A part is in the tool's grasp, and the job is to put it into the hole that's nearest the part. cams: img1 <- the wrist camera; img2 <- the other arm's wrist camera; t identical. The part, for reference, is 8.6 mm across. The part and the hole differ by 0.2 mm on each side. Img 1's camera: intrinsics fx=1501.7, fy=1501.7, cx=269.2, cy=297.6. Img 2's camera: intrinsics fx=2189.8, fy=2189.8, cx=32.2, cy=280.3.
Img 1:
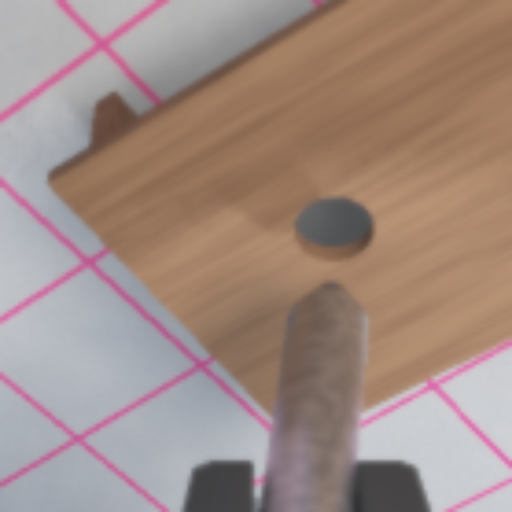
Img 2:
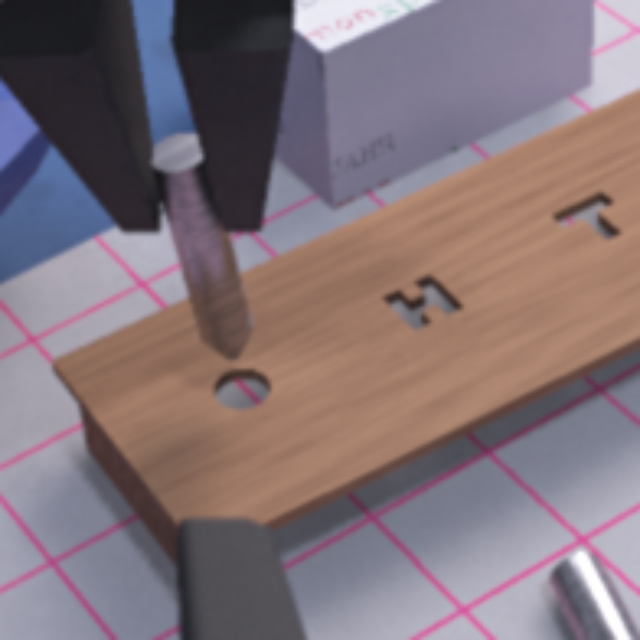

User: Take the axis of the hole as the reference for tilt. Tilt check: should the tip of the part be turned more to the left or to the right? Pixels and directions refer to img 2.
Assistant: left
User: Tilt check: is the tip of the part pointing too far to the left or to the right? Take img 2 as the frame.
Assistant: right
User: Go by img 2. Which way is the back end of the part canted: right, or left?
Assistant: It's canted left.
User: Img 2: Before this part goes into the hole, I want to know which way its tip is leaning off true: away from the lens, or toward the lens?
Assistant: Toward the lens
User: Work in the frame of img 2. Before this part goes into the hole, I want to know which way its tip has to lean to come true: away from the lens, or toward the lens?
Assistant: Away from the lens
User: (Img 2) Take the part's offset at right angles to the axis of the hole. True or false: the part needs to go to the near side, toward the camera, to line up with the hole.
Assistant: False
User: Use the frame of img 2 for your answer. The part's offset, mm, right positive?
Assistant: -0.8 mm
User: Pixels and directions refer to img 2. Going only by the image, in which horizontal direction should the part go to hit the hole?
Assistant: Rightward
